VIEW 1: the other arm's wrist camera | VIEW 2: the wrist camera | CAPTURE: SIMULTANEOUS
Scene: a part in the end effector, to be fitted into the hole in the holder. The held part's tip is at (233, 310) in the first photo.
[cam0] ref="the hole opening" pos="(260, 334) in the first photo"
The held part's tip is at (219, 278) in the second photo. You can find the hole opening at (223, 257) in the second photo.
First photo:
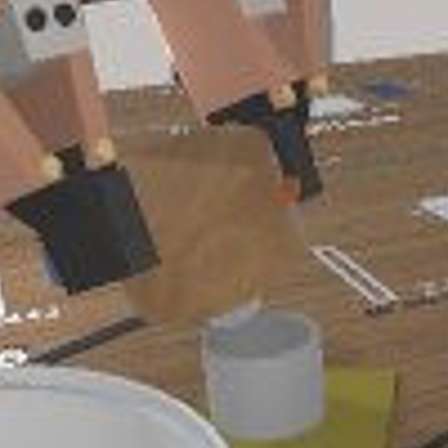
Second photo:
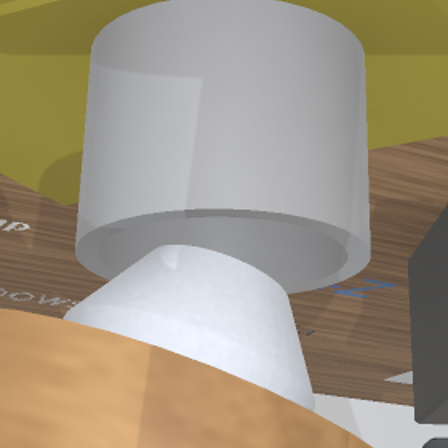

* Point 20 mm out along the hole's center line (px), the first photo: (253, 260)
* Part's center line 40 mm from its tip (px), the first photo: (178, 178)
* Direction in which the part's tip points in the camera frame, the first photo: [0.24, 0.87, 0.44]
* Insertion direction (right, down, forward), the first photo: [0.03, 0.97, 0.23]
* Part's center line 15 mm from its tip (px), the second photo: (164, 430)
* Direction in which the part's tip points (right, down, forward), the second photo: [0.30, -0.81, 0.51]
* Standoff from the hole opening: 4.7 mm
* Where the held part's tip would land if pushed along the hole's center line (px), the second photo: (220, 231)
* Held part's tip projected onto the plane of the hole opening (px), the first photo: (235, 327)
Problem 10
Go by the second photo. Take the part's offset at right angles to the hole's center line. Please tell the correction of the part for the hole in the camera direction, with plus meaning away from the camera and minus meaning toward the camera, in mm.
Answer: +8.5 mm
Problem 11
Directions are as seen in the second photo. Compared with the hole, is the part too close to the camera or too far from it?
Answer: Too close
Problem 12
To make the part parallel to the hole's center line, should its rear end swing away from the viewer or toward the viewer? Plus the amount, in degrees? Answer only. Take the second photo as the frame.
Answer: Away, 3°
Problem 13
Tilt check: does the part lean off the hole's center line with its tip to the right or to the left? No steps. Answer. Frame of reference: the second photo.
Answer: Right
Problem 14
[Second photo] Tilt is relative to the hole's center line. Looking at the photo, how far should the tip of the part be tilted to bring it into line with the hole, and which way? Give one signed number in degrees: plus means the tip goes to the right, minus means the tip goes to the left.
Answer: -18°
